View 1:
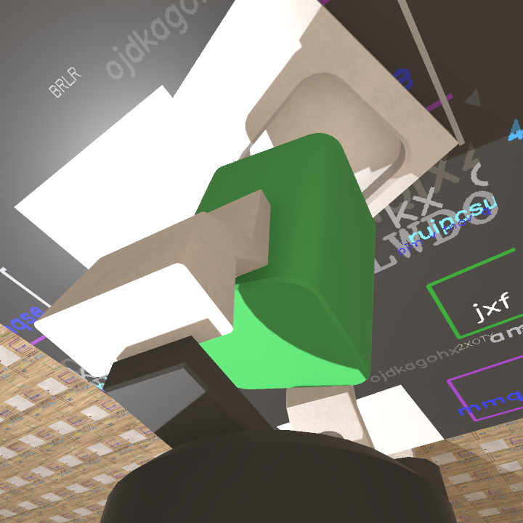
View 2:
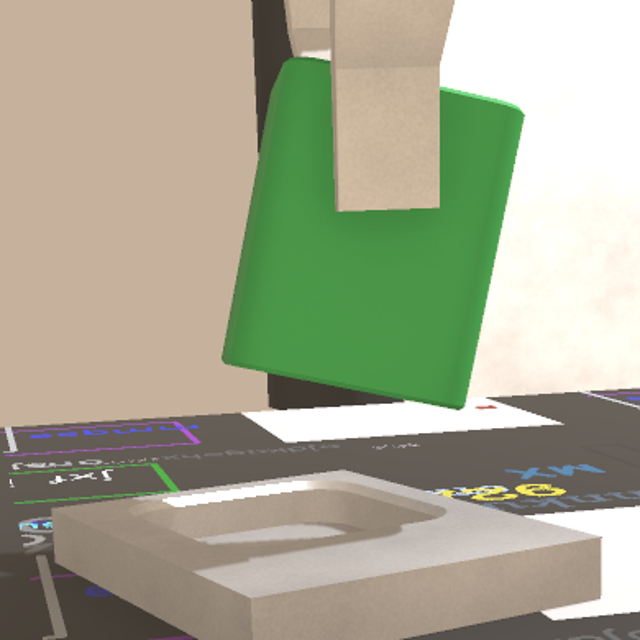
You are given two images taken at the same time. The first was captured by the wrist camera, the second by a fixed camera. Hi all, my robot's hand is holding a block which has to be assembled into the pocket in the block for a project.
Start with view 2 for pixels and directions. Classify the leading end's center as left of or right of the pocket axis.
Right

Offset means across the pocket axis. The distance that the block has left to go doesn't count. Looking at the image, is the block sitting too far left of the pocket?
No

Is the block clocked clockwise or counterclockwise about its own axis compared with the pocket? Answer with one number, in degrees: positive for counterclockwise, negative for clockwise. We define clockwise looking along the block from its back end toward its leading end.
-24

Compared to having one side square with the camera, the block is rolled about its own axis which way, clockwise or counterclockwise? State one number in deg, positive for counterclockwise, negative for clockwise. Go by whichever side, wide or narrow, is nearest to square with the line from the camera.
7

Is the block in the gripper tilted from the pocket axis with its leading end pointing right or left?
Left

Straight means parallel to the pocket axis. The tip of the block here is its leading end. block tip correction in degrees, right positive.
13

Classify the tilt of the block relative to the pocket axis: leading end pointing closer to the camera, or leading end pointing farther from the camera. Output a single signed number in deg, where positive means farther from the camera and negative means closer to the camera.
-6

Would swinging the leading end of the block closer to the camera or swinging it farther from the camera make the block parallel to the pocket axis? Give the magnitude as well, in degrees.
Farther, 6 degrees

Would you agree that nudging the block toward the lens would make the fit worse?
Yes

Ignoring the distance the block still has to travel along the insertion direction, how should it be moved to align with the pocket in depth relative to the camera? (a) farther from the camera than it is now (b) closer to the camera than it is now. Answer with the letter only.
a
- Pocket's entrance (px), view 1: (322, 164)
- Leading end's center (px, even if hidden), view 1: (295, 203)
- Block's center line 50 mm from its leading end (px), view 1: (271, 303)
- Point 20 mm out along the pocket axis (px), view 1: (325, 185)
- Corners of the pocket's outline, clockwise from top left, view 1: (319, 65), (417, 156), (324, 240), (231, 173)
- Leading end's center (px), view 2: (336, 386)
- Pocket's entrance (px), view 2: (284, 510)
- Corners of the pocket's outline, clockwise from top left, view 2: (122, 506), (328, 478), (457, 513), (230, 549)
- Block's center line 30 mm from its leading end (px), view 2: (361, 257)
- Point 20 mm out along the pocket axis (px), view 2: (281, 426)
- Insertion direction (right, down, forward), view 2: [0.03, 0.97, 0.23]
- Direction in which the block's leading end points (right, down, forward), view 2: [-0.19, 0.97, 0.12]
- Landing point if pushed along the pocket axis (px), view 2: (340, 509)
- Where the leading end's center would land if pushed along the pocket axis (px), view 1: (293, 171)

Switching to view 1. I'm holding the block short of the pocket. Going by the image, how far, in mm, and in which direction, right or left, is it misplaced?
13.1 mm, left
